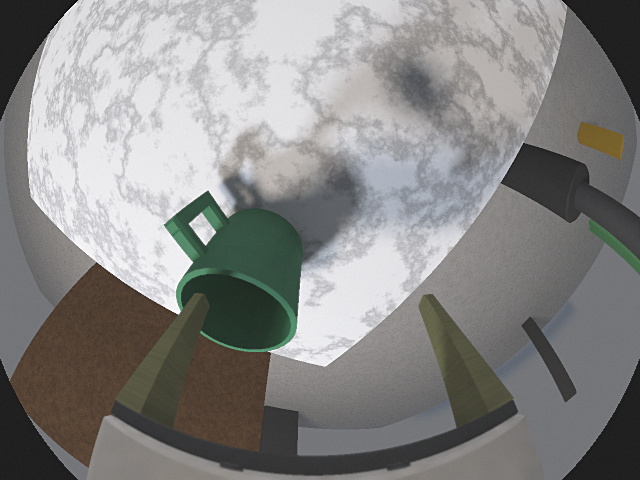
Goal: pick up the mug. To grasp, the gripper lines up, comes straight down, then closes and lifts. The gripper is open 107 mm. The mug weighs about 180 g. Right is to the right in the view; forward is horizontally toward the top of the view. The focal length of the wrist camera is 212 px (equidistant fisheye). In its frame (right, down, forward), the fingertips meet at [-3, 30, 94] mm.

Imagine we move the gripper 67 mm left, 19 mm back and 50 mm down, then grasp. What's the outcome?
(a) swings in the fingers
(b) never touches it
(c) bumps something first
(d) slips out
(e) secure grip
c

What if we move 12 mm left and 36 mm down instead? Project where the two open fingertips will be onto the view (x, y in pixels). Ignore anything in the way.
[212, 258] and [382, 260]
